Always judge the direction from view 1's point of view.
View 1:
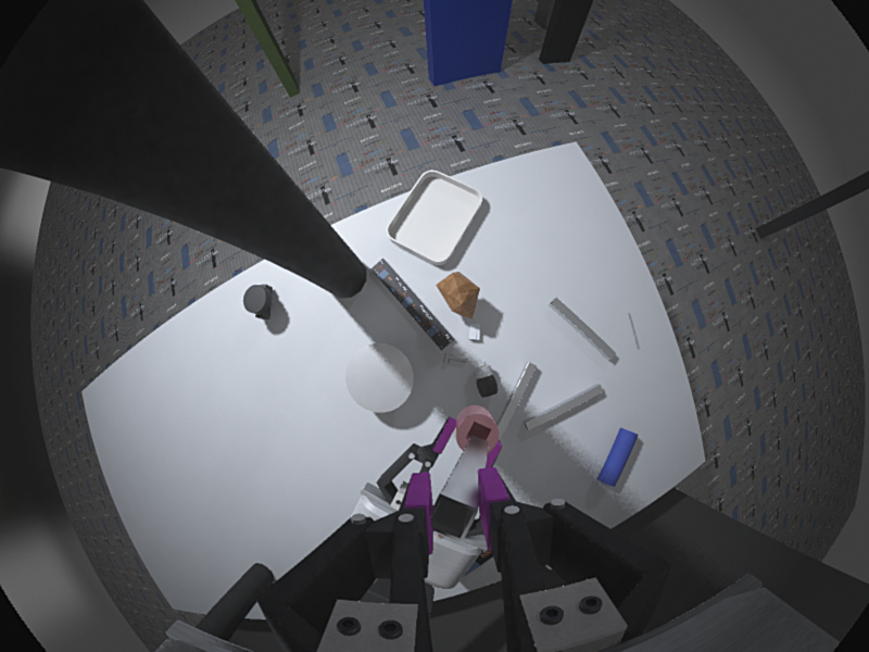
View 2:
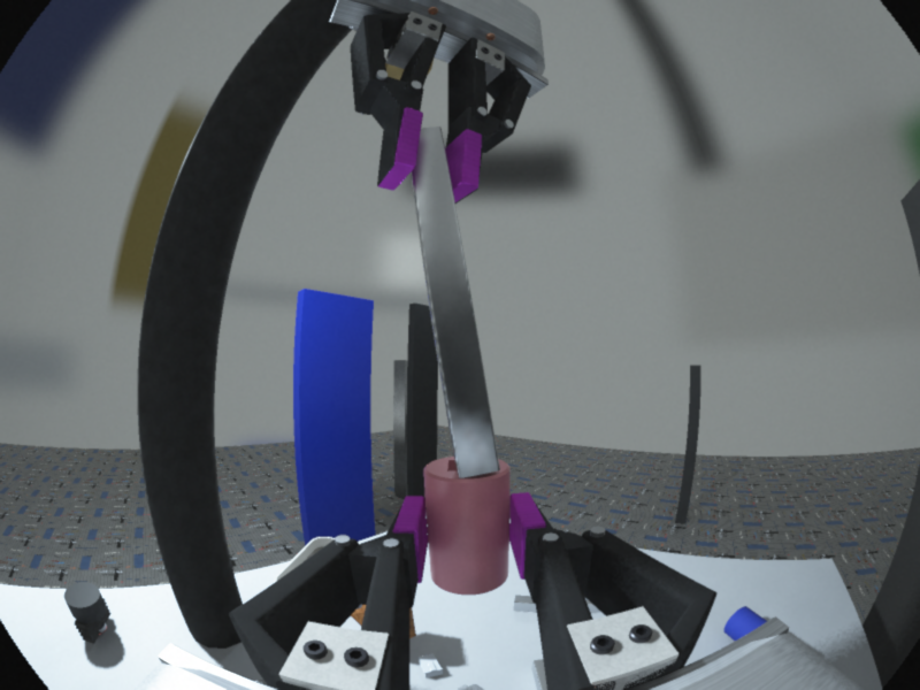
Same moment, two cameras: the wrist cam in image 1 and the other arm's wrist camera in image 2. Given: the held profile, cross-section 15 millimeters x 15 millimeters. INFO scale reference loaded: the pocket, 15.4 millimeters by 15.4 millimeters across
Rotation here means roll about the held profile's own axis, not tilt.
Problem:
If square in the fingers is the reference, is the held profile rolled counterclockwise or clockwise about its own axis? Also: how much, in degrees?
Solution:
clockwise, 26°
